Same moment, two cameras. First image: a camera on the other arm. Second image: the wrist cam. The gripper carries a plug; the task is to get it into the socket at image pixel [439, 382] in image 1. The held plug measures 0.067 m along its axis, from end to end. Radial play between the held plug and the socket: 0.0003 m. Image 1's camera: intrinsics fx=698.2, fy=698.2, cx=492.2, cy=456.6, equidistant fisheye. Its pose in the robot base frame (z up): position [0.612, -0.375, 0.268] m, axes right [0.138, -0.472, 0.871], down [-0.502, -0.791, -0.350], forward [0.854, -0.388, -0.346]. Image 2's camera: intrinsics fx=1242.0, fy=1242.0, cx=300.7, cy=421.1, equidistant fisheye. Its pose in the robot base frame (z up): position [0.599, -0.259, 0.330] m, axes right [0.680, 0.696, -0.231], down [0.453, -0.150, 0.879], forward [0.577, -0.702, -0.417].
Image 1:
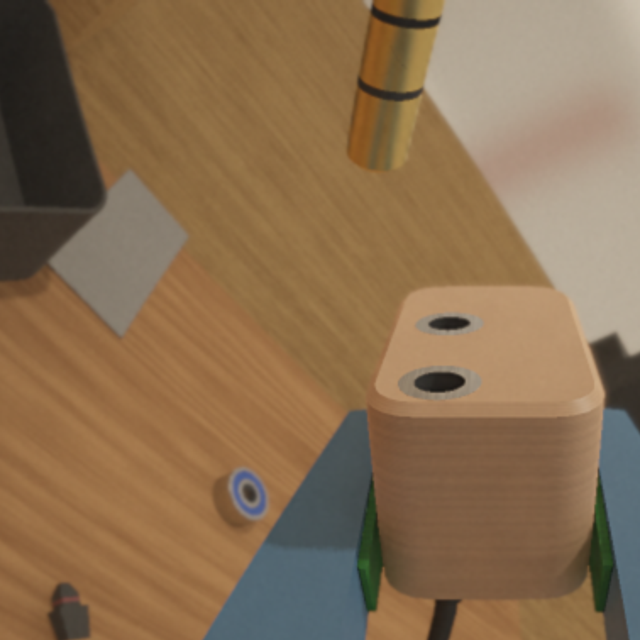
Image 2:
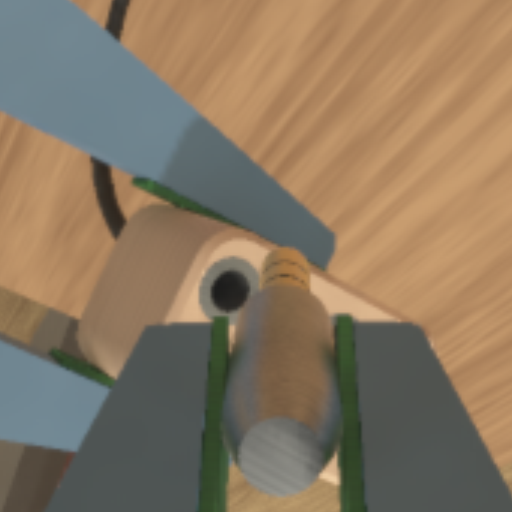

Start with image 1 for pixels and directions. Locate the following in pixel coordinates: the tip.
(374, 161)

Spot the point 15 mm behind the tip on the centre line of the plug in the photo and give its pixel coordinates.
(402, 29)

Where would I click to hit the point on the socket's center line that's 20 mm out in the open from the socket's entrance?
(434, 232)

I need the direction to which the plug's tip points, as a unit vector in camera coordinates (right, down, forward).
[-0.26, 0.54, 0.80]

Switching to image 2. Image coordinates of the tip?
(285, 269)

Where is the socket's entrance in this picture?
(230, 291)

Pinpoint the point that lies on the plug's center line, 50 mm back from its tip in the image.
(282, 390)

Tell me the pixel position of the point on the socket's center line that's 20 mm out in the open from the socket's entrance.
(293, 319)

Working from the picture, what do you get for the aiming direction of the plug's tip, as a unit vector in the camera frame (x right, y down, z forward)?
[-0.01, -0.34, 0.94]

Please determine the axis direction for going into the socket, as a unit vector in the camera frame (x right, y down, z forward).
[-0.50, -0.29, 0.82]

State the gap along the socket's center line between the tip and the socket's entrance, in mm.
30.1 mm

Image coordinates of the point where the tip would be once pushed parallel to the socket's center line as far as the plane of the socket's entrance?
(187, 233)

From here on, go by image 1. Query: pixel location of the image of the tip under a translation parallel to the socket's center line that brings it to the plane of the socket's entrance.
(390, 421)

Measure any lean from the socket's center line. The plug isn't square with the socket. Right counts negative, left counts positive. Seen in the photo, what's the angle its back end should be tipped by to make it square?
12°

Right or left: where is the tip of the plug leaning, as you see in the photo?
left

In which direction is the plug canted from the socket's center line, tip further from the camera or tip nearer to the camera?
Further

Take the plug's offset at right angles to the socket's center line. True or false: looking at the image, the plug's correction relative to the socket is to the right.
True

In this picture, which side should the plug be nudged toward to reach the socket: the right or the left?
It should be nudged toward the right.

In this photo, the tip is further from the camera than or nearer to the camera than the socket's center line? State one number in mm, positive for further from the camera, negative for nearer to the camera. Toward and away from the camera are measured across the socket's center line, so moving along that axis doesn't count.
-10.4
